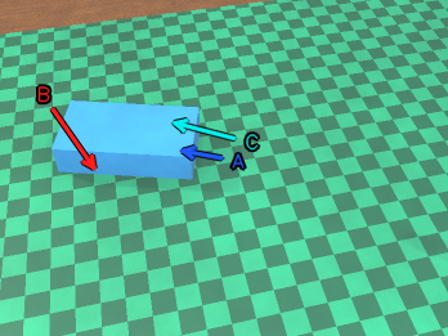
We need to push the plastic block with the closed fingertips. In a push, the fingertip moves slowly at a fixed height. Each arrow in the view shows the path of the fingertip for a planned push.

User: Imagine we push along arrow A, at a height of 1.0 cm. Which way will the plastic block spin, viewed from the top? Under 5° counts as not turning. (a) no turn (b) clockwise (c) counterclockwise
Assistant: a
